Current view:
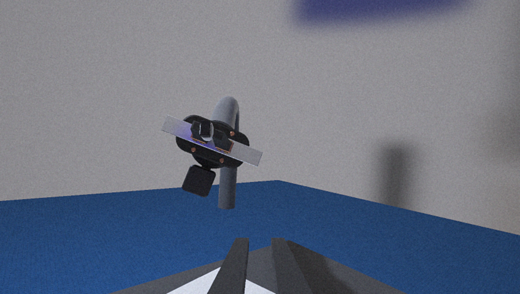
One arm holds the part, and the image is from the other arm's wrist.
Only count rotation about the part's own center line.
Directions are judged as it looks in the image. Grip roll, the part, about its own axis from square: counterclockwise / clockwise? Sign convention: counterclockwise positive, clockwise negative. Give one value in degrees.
+18

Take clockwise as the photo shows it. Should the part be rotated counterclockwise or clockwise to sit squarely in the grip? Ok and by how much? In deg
18° clockwise

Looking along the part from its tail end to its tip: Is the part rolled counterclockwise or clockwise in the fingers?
clockwise
